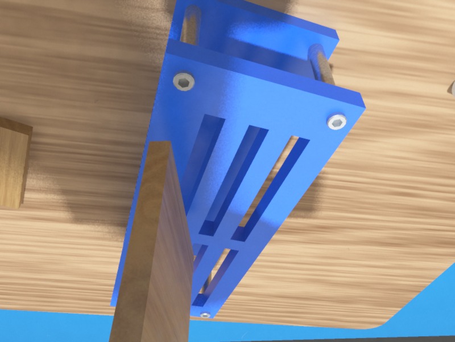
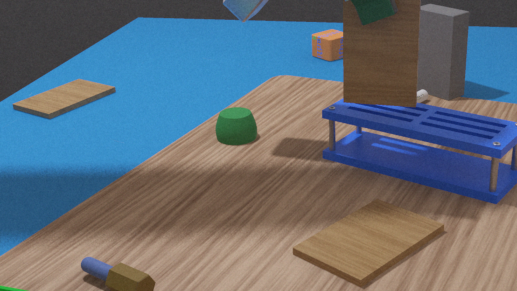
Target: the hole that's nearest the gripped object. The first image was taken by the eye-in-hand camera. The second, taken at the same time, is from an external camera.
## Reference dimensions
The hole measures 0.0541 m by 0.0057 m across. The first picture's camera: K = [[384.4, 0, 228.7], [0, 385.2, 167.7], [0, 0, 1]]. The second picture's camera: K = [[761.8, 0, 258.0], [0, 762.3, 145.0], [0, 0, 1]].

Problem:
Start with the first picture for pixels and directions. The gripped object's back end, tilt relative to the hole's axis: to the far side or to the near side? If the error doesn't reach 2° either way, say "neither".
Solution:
neither

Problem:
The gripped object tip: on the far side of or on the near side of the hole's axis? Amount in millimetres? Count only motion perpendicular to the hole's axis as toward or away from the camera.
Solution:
1 mm to the far side

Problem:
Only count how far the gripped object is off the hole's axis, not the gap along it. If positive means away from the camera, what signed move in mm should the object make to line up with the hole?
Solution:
-1 mm

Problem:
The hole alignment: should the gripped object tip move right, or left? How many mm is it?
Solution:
4 mm right

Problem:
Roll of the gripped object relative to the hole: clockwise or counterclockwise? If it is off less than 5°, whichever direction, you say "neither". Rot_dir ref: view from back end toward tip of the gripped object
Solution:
Counterclockwise

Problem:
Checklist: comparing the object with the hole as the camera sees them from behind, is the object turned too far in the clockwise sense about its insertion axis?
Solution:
No
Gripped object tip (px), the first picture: [175, 207]
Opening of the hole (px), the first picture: [190, 181]
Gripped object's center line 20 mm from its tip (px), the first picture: [168, 270]
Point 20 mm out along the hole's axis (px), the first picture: [185, 237]
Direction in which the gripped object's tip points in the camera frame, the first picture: [0.00, -0.73, 0.68]
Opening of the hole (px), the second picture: [379, 113]
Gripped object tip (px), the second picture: [379, 103]
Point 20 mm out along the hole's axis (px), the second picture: [380, 88]
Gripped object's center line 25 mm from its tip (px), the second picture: [380, 71]
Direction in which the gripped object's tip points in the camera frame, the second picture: [0.05, 0.91, 0.40]
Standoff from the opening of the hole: 9 mm
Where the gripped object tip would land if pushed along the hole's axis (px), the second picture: [379, 115]
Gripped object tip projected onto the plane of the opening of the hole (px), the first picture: [178, 183]
